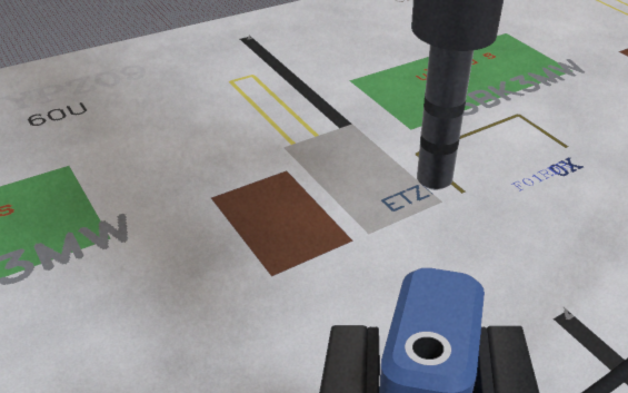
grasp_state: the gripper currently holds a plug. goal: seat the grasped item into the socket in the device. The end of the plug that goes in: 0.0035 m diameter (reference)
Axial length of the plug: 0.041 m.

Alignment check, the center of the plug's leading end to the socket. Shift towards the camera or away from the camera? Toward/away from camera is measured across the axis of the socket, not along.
Away
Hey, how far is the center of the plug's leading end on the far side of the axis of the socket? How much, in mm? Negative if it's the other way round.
-1.7
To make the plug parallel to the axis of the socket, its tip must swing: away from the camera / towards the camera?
Towards
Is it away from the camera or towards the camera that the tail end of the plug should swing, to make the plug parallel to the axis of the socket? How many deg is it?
7° away
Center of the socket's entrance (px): (428,348)
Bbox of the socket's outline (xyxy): [412, 336, 444, 359]
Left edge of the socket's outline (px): (412,346)
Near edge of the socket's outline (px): (426,359)
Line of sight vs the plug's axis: 54°
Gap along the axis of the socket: 24.6 mm
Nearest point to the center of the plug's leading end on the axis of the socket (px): (451,175)
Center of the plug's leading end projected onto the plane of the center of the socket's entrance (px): (414,356)
